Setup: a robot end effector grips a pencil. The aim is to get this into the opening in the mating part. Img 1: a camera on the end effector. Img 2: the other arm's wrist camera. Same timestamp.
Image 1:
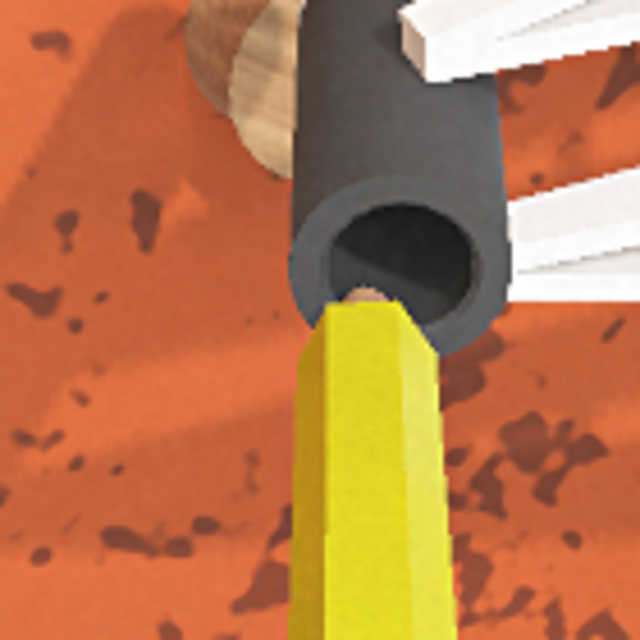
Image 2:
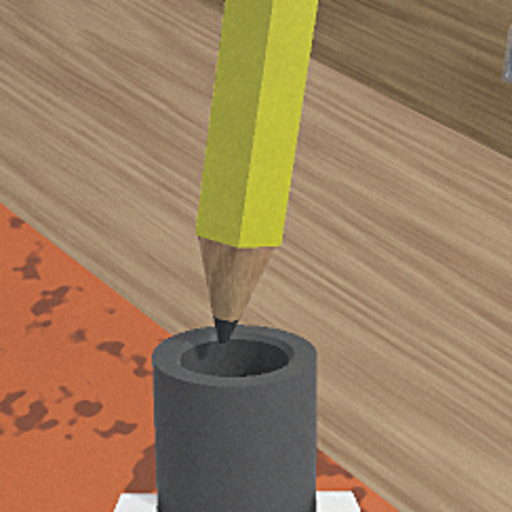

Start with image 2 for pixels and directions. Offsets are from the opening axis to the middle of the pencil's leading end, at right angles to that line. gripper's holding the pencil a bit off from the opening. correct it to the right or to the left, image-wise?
to the right
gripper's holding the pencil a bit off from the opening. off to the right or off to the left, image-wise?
to the left
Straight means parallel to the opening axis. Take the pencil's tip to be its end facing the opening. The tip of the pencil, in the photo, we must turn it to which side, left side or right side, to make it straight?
right
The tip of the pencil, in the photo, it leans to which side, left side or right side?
left
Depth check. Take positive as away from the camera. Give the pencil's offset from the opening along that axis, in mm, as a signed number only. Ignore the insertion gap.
+2.9
